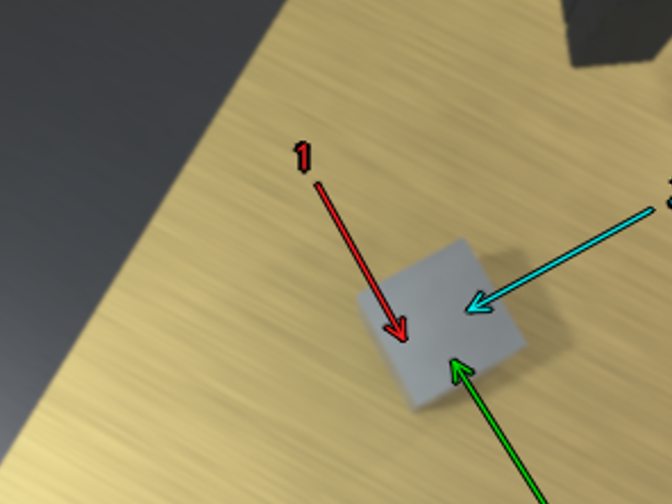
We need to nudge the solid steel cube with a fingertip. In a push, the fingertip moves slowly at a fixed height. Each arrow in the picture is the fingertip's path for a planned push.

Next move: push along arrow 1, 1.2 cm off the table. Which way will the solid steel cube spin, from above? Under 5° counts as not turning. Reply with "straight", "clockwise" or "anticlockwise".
anticlockwise
